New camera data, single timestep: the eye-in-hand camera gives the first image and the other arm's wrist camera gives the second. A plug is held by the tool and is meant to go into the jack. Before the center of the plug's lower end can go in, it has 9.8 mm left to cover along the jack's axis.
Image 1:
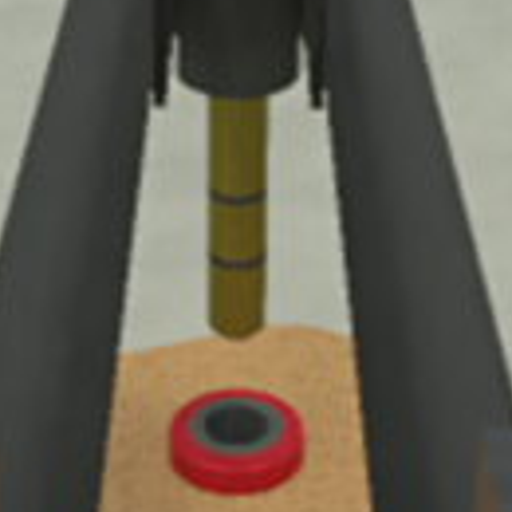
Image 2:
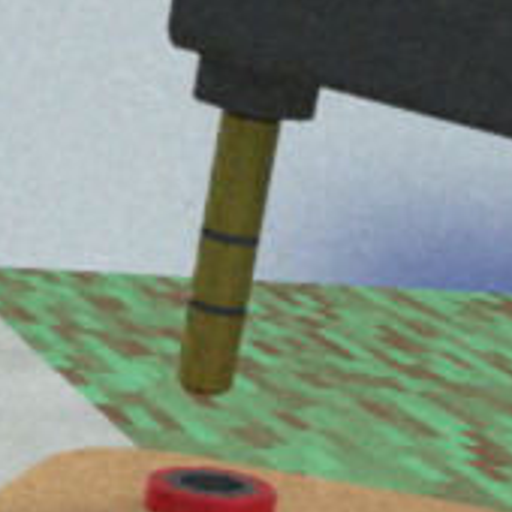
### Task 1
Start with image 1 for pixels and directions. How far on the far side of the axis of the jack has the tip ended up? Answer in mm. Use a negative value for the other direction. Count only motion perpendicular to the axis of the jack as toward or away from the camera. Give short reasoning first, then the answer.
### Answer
Image 1: tip at [236, 328], jack at [236, 425]
Image 2: tip at [202, 390], jack at [212, 483]
Let g be the gap along the axis, d the offset away from image 1's camera, and s the offset to the right in image 1
s ≈ 0.0 mm
In image 1 it looks 9.6 mm out along the axis: 0.83 g + 0.56 d = 9.6
In image 2 it looks -2.2 mm across the axis (right is positive): -0.83 d + 0.56 s = -2.2
Solving: g = 9.8 mm, d = 2.7 mm
Answer: 2.7
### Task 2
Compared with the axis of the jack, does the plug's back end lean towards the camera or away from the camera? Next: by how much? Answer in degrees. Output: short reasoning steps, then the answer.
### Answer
If it were straight, the plug would be seen about 59° from end-on
It's seen about 55° from end-on
Its back end leans 59 - 55 = 4° towards the camera, so its tip points away from the camera
Answer: 4° towards
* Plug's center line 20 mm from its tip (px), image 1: [237, 159]
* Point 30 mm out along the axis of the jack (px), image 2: [245, 204]
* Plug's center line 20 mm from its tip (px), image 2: [235, 205]
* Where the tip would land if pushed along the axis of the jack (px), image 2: [192, 477]
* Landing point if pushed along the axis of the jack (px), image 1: [236, 410]
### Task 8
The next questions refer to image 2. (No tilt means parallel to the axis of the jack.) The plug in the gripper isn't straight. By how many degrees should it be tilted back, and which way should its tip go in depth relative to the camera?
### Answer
2°, tip toward the camera
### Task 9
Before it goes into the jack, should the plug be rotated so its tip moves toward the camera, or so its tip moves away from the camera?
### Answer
It should be rotated so its tip moves toward the camera.
